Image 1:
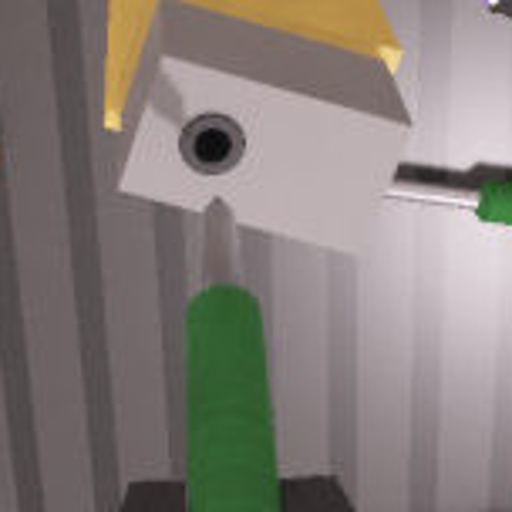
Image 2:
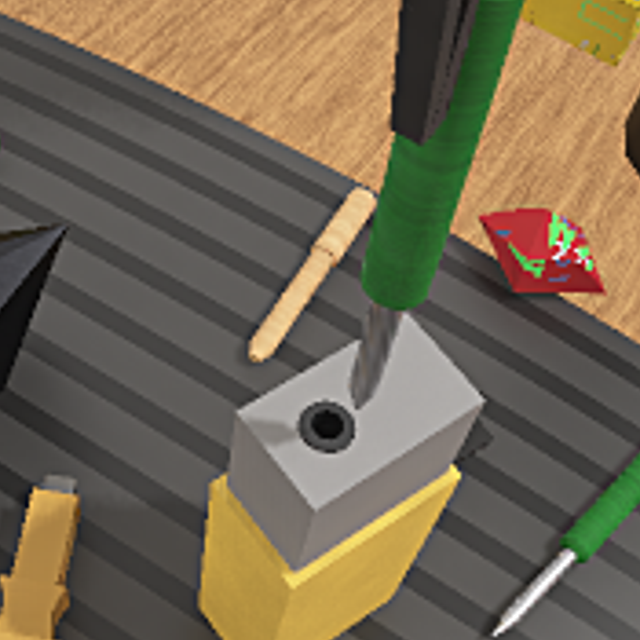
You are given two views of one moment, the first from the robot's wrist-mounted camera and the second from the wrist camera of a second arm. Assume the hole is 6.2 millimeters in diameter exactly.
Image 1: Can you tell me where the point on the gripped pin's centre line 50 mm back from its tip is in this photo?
(226, 362)
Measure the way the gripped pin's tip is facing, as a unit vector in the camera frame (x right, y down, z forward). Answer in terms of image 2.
[0.00, 0.38, 0.93]
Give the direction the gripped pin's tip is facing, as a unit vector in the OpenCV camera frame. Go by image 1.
[0.08, -0.47, 0.88]
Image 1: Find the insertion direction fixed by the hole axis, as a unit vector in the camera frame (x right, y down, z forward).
[0.05, -0.47, 0.88]
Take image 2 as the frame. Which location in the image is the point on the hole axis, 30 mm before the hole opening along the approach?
(353, 334)
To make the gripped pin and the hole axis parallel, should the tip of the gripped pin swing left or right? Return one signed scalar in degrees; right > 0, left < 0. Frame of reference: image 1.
-1
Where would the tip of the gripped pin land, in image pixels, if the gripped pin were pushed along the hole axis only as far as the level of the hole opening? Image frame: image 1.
(213, 170)
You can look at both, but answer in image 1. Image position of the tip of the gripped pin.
(216, 197)
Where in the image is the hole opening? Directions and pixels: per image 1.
(212, 146)
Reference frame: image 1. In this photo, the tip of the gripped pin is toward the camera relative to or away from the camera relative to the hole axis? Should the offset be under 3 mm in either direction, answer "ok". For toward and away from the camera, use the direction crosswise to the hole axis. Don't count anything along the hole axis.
away
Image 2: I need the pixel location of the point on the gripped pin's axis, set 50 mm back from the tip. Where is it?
(409, 232)
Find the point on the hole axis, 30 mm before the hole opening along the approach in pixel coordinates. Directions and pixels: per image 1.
(222, 227)
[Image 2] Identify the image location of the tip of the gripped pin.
(356, 408)
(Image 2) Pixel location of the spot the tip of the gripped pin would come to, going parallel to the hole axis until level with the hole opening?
(347, 436)
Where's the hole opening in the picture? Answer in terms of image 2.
(327, 424)
